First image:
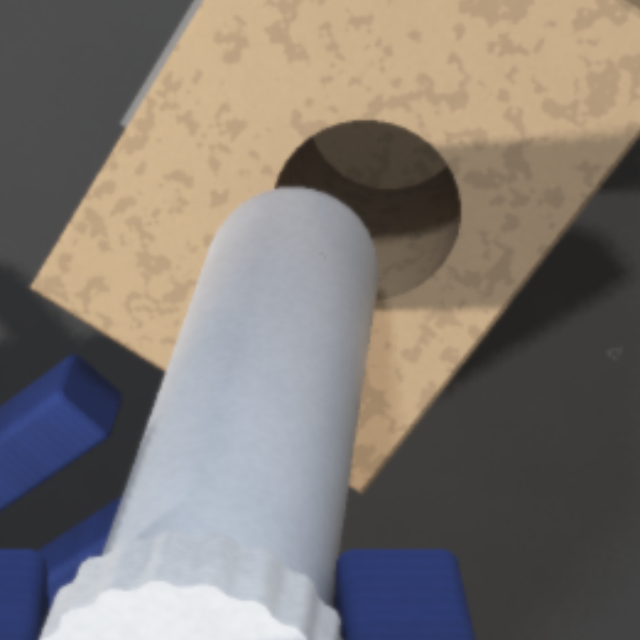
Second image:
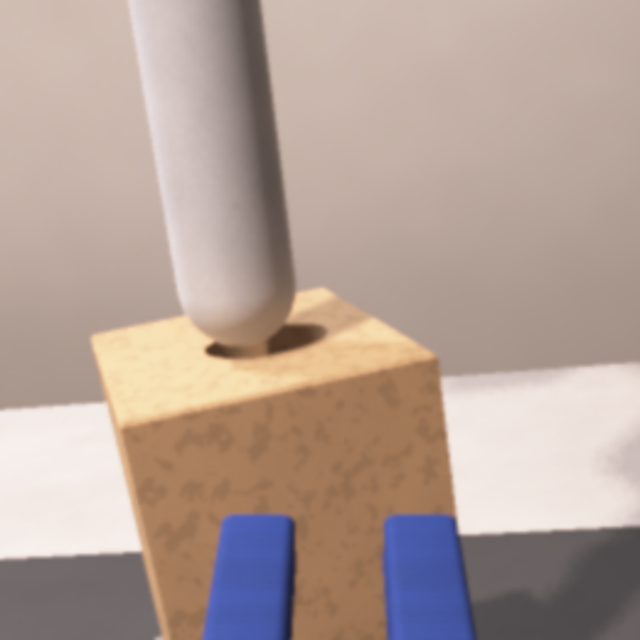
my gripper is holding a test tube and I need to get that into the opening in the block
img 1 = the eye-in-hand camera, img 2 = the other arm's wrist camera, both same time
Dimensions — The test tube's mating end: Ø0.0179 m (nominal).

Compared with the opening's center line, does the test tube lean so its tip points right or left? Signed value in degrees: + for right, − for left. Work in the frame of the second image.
-2
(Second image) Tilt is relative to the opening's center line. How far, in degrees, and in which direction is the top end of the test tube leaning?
2° to the right
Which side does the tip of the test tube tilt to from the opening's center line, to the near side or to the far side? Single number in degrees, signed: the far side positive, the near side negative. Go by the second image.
1
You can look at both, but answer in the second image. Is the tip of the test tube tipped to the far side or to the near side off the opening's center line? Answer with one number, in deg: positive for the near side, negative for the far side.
-1
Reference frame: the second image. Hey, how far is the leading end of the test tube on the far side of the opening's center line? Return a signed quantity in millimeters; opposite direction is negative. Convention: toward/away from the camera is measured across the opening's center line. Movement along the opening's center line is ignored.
-6.7
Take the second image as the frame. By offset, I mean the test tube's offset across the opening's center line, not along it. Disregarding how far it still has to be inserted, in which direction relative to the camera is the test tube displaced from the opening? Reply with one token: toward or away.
toward
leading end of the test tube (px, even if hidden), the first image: (300, 241)
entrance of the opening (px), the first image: (365, 212)
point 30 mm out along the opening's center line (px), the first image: (340, 322)
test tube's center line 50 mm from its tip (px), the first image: (243, 473)
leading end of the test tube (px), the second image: (245, 343)
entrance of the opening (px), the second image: (266, 340)
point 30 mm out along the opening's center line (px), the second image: (231, 147)
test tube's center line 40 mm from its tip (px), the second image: (205, 66)
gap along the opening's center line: 1.7 mm
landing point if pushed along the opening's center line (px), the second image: (247, 353)
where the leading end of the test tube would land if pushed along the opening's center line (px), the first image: (301, 235)
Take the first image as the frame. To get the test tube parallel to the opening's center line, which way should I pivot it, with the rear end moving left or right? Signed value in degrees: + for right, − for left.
-1
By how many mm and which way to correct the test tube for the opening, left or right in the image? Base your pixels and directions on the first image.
6.0 mm right
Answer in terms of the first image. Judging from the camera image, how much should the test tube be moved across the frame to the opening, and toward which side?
6.0 mm toward the right
